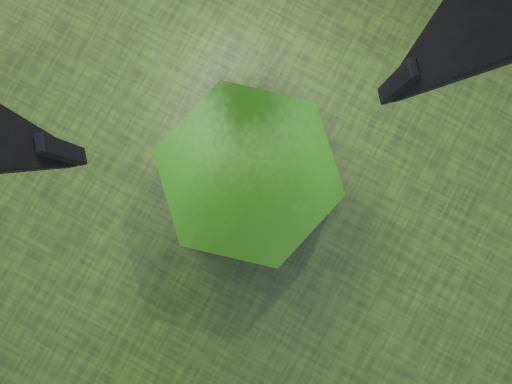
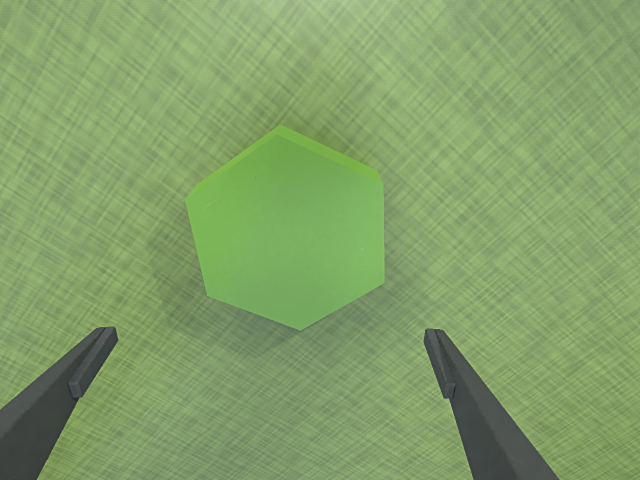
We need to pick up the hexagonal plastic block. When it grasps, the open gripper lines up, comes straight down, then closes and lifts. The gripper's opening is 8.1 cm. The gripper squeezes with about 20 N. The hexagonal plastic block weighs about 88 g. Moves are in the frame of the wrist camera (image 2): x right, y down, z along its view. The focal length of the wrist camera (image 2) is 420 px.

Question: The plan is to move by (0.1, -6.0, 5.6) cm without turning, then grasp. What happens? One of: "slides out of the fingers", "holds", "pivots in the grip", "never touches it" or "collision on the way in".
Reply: slides out of the fingers
